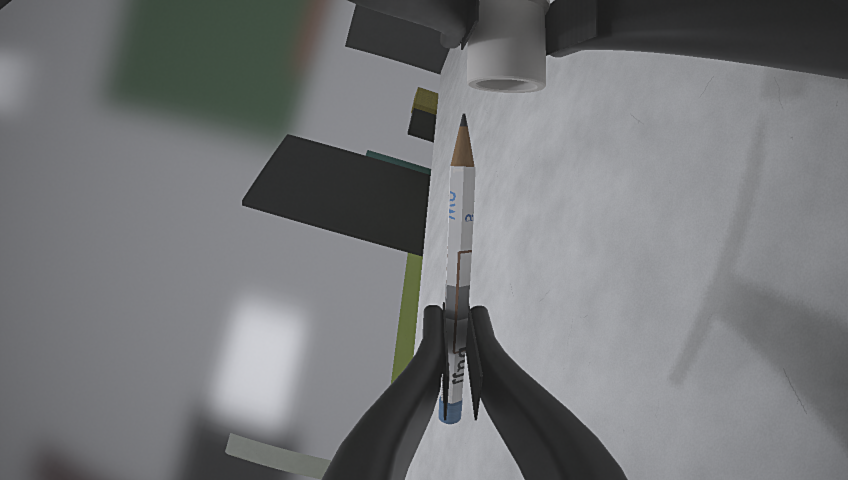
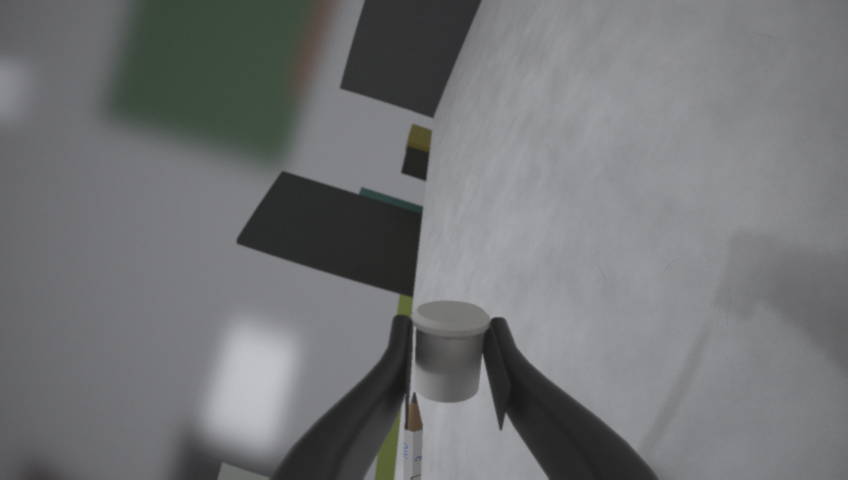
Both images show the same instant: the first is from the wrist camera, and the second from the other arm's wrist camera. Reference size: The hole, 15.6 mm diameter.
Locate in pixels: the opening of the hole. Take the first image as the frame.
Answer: [506, 86]
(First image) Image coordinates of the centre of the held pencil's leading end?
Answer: [464, 113]
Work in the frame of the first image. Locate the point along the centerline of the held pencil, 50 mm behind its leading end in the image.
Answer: [457, 287]
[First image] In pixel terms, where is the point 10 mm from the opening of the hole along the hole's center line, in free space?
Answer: [505, 123]
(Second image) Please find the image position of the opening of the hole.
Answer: [446, 386]
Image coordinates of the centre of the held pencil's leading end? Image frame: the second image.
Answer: [414, 392]
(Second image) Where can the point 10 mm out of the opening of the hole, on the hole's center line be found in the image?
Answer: [444, 411]
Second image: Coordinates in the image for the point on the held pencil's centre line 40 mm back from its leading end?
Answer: [412, 473]
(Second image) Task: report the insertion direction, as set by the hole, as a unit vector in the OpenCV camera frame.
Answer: [0.04, -0.99, -0.13]
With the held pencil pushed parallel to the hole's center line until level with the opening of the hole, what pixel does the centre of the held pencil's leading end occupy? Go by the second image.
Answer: [414, 375]
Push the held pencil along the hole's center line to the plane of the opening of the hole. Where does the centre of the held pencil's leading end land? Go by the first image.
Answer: [464, 88]
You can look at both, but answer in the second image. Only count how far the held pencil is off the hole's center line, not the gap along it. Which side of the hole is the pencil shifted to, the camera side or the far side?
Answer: The far side, 7 mm.
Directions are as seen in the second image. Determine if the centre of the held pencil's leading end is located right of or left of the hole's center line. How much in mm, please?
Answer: left, 11 mm
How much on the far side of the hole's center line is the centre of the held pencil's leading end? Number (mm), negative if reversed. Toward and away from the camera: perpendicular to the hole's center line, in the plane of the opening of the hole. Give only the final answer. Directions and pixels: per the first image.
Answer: 6
